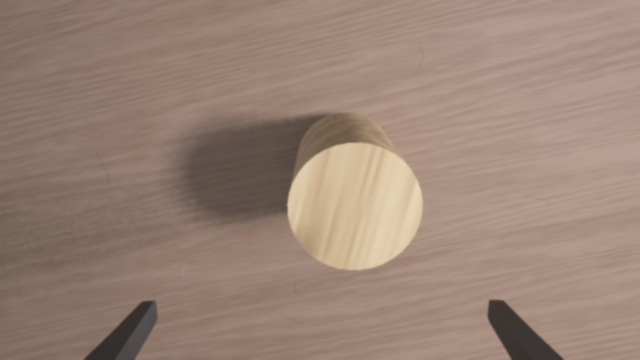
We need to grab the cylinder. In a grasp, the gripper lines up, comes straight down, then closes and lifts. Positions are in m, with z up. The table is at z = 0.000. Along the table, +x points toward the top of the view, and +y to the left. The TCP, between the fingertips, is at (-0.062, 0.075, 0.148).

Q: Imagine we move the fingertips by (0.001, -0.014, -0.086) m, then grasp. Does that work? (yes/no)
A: yes

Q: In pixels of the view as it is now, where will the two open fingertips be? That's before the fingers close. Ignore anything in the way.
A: (251, 204) and (453, 203)
